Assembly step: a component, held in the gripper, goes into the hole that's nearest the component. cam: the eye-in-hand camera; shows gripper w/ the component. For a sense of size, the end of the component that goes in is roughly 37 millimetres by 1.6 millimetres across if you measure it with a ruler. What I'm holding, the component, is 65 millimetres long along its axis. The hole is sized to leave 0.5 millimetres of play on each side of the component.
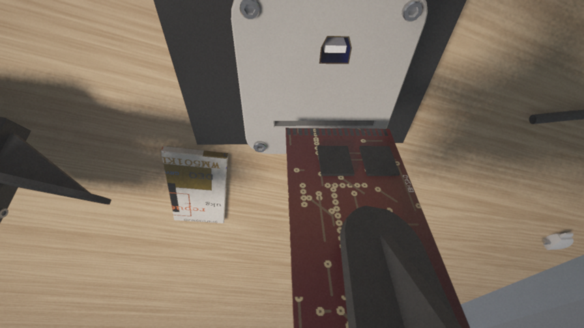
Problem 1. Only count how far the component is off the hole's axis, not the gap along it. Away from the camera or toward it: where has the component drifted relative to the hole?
Toward it
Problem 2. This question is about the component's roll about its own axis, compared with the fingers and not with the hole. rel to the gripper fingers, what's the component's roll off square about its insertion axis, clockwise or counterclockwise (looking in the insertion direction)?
counterclockwise
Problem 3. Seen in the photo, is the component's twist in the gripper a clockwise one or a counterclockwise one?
It's a counterclockwise twist.
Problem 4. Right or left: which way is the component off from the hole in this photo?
It's off to the right.
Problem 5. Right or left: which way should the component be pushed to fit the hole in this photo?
It should be pushed to the left.
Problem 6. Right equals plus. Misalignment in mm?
4 mm
